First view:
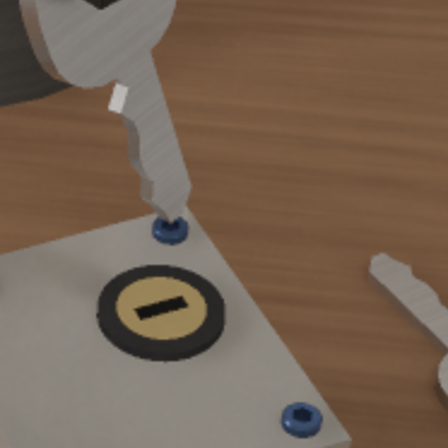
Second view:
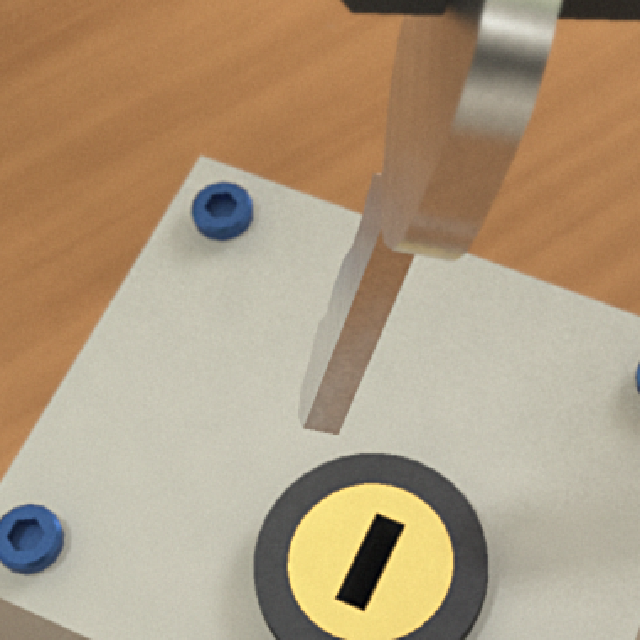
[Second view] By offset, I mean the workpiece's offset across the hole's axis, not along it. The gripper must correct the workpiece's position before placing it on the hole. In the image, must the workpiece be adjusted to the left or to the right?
To the right
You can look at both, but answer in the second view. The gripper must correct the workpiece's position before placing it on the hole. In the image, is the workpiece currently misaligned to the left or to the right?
To the left
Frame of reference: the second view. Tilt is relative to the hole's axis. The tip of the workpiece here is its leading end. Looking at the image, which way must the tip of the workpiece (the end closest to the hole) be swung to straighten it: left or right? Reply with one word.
right
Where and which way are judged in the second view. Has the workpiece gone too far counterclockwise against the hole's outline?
Yes
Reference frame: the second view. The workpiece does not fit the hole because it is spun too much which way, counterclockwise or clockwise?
counterclockwise
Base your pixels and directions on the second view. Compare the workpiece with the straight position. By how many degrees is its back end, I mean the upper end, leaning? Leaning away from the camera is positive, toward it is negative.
+5.4°
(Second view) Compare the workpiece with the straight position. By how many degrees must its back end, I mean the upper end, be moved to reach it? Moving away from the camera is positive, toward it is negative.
-5.4°
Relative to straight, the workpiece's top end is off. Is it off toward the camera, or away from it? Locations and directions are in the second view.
away
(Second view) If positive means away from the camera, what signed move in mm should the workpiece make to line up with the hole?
-3.9 mm
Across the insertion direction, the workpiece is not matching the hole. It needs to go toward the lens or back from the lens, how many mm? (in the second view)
Toward the lens, 3.9 mm.
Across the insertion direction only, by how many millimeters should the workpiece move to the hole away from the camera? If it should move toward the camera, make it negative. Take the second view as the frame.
-3.9 mm
